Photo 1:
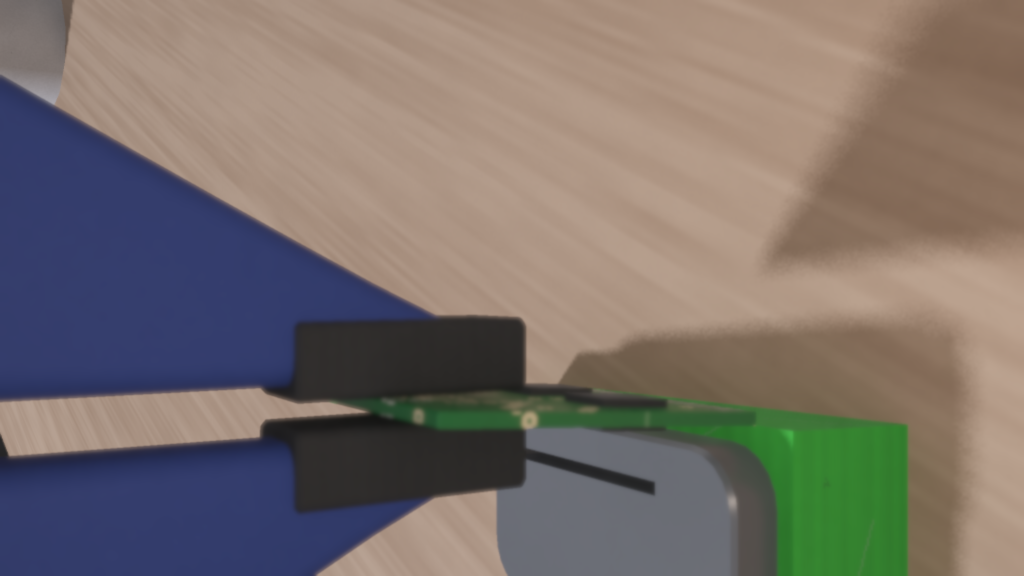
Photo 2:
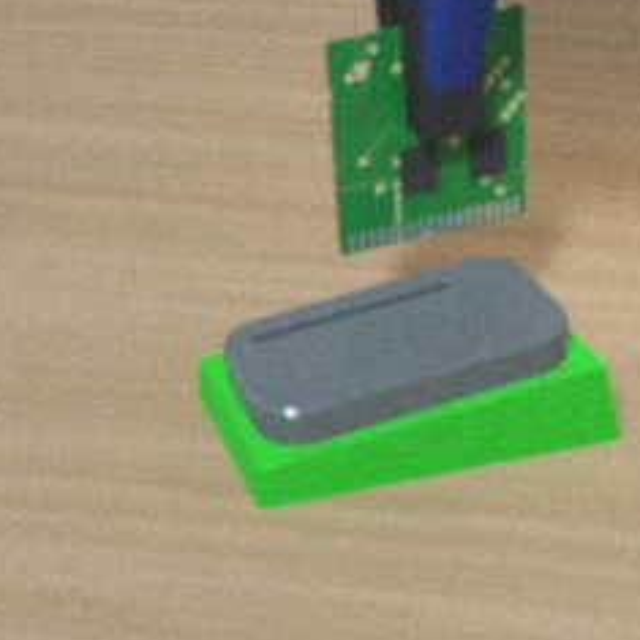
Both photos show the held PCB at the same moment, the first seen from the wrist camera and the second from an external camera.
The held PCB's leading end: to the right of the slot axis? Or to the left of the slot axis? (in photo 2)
right
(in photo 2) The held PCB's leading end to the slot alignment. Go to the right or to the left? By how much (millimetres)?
left, 16 mm
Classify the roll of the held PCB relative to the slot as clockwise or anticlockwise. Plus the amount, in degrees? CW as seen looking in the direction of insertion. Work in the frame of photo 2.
0 degrees
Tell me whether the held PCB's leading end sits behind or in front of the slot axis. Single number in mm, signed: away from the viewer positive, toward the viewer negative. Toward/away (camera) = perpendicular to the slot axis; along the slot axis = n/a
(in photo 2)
20
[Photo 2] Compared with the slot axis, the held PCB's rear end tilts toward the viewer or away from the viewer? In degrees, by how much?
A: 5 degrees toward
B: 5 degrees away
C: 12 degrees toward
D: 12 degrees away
B
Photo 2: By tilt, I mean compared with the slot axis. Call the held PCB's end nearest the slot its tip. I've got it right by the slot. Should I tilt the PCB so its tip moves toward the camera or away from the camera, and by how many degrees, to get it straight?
Tip away from the camera, 5°
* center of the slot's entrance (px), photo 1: (575, 467)
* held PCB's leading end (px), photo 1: (648, 402)
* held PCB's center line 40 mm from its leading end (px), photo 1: (372, 400)
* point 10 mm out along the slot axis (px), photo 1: (519, 473)
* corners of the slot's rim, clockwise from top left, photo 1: (511, 444), (655, 481), (655, 495), (511, 455)
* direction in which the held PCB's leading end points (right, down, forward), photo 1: [0.83, 0.07, 0.55]
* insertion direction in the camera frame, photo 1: [0.86, 0.00, 0.51]
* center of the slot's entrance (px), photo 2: (351, 312)
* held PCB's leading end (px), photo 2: (433, 233)
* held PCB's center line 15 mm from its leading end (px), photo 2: (430, 161)
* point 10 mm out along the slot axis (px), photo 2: (347, 266)
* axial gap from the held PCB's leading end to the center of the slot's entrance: 4 mm
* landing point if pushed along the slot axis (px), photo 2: (434, 249)
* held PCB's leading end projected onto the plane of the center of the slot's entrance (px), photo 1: (669, 401)
